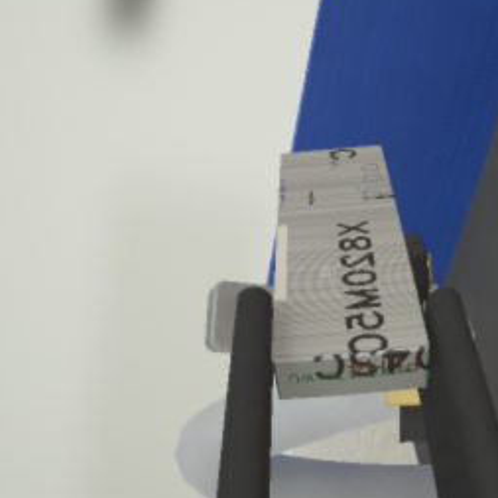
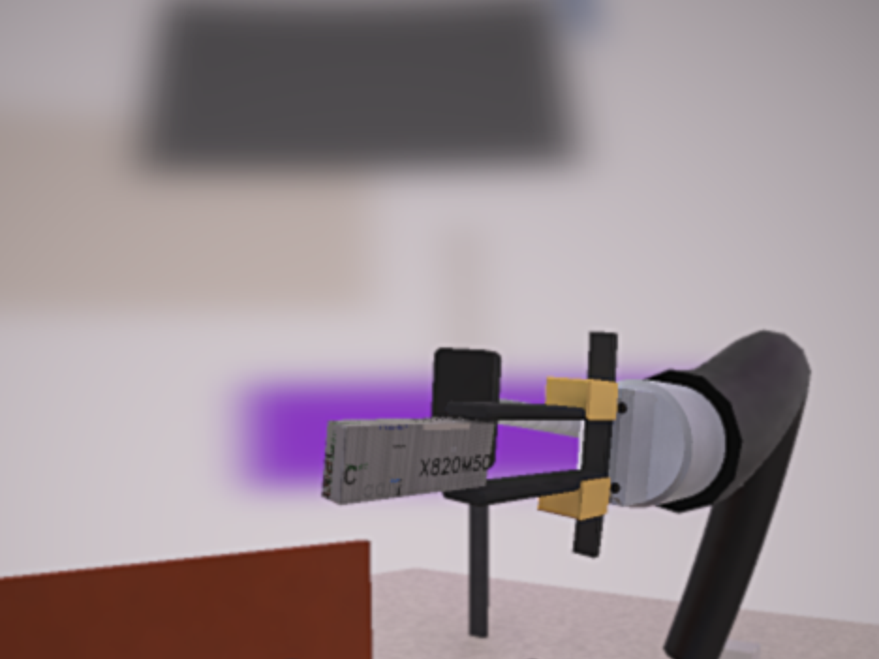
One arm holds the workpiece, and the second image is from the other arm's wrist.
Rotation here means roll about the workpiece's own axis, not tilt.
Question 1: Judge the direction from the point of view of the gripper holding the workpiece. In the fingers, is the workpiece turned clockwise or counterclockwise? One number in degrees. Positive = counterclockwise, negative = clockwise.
+6.6

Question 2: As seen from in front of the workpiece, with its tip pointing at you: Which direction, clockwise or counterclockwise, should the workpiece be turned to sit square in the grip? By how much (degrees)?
6.6° counterclockwise

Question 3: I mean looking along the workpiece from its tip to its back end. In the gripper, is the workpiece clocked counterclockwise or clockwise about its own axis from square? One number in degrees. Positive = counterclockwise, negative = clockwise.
-6.6
